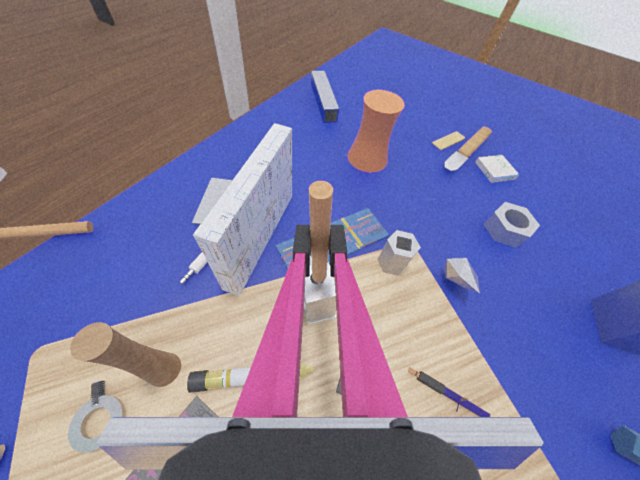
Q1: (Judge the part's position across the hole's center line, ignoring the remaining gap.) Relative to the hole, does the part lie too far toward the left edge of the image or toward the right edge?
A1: It lies too far toward the right edge.

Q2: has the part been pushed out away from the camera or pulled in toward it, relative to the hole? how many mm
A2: pulled in toward the camera, 3.2 mm
